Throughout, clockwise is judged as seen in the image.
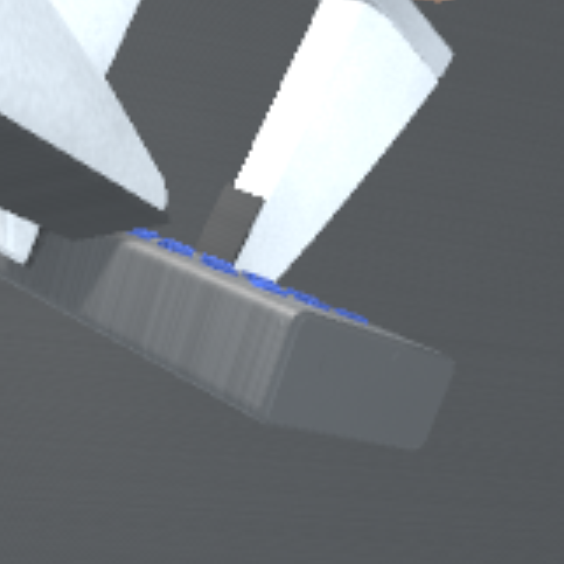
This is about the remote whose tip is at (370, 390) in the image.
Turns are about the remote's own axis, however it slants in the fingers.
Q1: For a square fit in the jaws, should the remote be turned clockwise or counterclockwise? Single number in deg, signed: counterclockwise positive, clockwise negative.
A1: -9

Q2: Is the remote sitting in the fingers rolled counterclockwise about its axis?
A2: Yes
